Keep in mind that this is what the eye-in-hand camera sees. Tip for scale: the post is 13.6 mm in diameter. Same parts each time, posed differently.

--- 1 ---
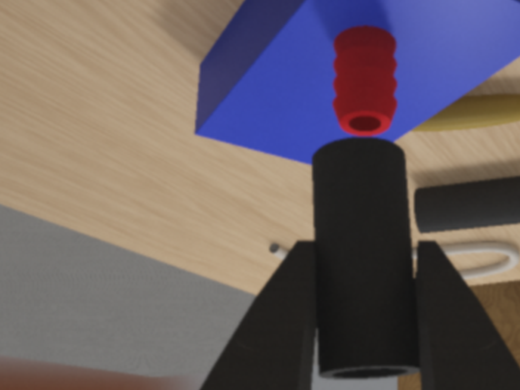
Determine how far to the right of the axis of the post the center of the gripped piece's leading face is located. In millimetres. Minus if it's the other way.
-1

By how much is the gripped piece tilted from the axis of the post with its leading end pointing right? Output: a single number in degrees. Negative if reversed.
-3

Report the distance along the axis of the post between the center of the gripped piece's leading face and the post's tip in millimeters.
8 mm

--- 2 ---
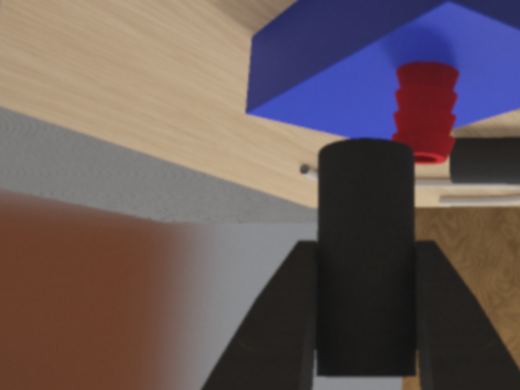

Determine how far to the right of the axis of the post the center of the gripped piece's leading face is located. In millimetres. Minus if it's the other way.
-11

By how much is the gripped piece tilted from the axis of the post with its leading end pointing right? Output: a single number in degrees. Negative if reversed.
-4

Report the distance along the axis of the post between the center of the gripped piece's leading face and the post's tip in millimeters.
2 mm

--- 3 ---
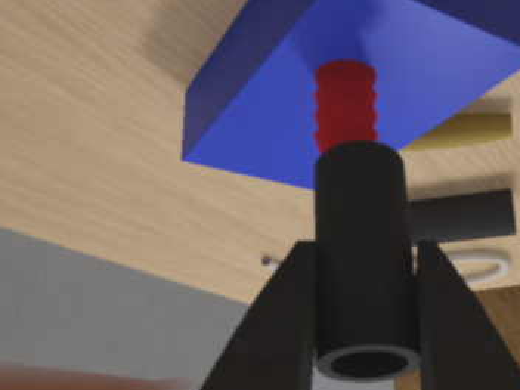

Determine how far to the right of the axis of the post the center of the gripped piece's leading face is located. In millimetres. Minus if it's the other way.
3

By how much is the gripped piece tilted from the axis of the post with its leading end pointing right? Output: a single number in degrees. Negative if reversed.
-1

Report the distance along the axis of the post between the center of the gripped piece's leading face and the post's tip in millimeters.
3 mm

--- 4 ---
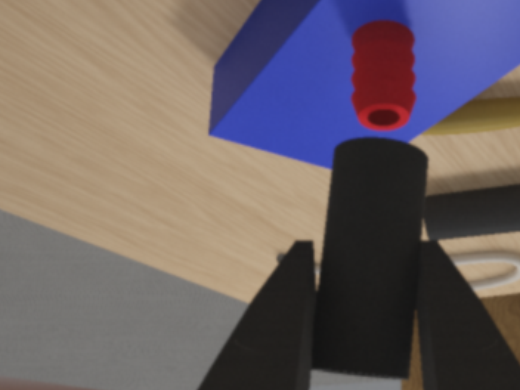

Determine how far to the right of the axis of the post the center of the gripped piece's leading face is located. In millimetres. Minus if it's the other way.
-1

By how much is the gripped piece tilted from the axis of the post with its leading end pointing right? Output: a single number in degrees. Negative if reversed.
6

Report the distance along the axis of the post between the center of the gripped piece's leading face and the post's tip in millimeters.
10 mm

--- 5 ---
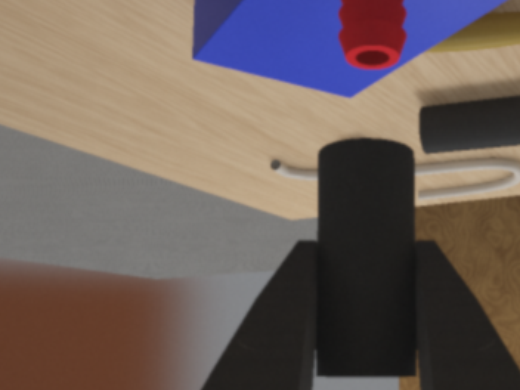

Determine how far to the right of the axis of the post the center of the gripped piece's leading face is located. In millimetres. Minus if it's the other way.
-1

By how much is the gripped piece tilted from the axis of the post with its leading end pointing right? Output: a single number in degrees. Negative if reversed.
0

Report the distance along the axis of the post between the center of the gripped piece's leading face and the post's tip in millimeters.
19 mm

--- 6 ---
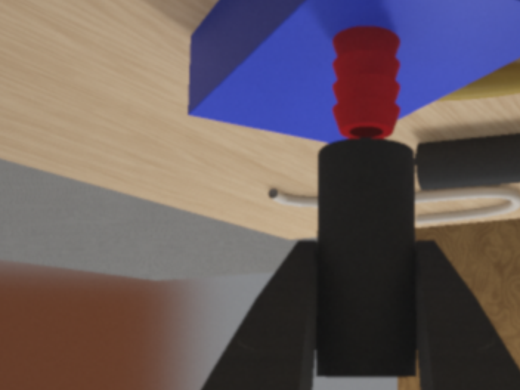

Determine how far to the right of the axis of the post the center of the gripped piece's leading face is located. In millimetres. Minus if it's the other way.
0

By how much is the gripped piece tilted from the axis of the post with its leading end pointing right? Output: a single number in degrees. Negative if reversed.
0

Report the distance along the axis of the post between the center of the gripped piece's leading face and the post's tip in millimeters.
4 mm

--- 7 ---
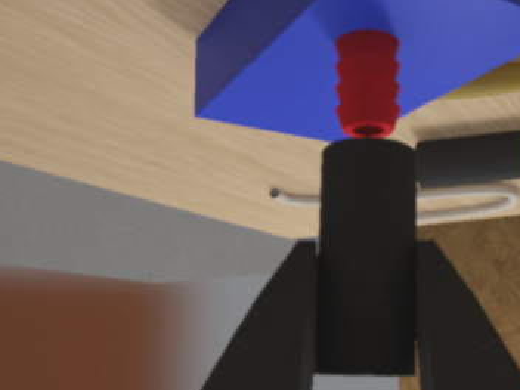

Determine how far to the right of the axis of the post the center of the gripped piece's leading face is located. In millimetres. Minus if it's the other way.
0

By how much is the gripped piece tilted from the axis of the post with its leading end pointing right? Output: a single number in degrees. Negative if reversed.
2

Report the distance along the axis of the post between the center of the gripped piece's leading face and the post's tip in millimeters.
6 mm

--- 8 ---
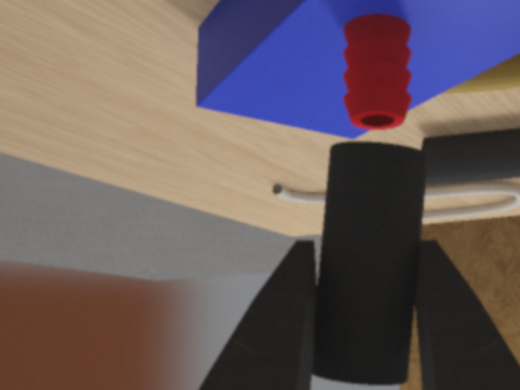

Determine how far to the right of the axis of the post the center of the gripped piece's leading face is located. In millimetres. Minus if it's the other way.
0

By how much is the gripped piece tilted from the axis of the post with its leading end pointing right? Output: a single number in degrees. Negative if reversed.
5

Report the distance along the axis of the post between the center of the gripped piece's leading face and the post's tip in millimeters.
7 mm
